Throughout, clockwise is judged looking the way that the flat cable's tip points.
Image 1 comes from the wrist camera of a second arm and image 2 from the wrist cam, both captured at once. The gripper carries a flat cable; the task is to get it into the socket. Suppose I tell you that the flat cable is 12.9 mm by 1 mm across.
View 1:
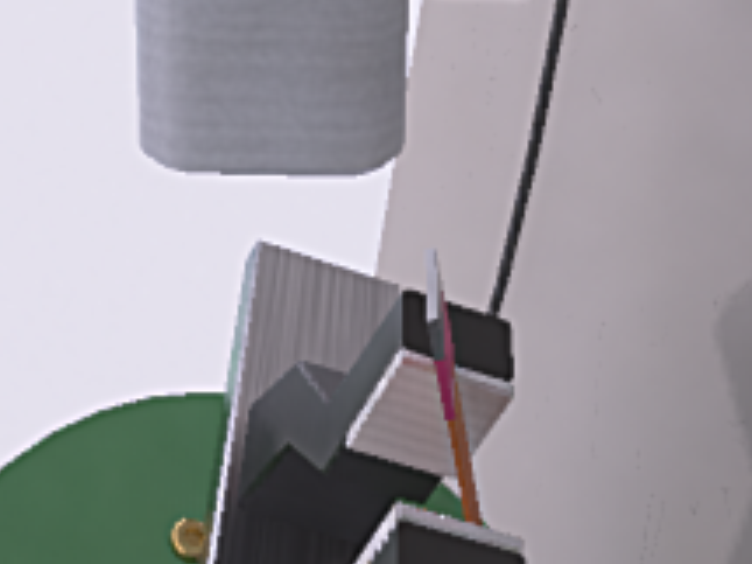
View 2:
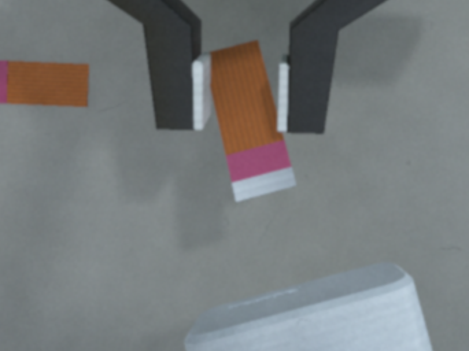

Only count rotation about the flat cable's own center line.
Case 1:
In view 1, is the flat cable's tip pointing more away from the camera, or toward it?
toward
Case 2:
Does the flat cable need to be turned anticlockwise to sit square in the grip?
yes
